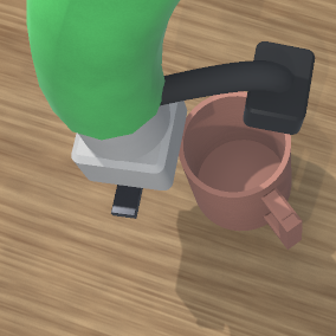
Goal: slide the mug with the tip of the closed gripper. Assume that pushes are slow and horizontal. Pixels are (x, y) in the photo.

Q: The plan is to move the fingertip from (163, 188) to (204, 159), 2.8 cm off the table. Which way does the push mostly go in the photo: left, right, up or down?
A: right

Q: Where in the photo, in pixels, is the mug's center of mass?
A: (244, 174)

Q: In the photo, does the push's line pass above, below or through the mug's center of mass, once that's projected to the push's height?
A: Above it

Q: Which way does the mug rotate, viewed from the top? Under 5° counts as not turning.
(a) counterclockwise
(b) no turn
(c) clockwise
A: c
